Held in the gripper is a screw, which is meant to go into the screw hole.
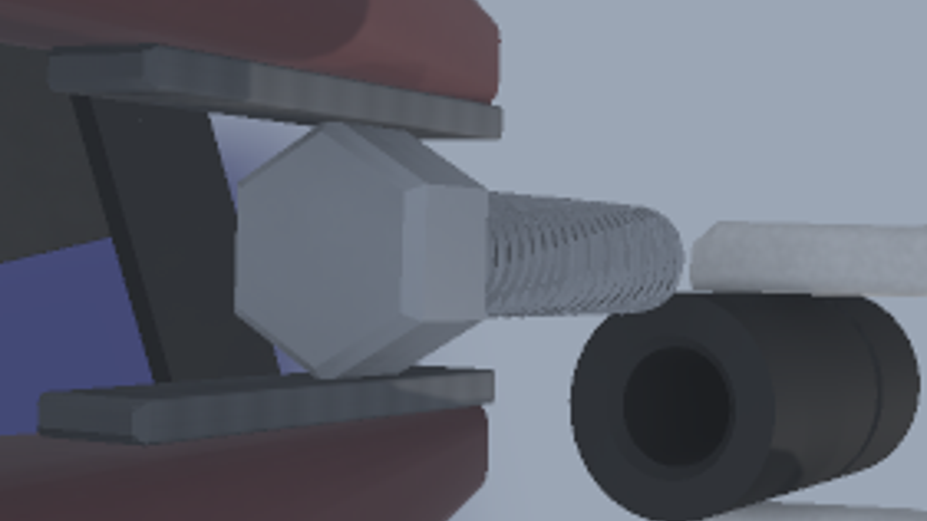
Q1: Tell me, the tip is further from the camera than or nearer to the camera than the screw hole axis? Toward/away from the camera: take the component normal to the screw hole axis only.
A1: Further
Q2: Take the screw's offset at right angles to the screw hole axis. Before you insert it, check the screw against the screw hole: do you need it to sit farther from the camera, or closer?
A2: Closer
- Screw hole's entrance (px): x=669, y=407
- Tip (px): x=638, y=259
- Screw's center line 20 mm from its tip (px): x=475, y=254
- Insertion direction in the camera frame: [0.36, 0.01, 0.93]
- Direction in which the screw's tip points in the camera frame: [0.36, 0.01, 0.93]
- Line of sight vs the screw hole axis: 28.8°
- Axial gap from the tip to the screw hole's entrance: 1.6 mm
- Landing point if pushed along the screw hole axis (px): x=649, y=259
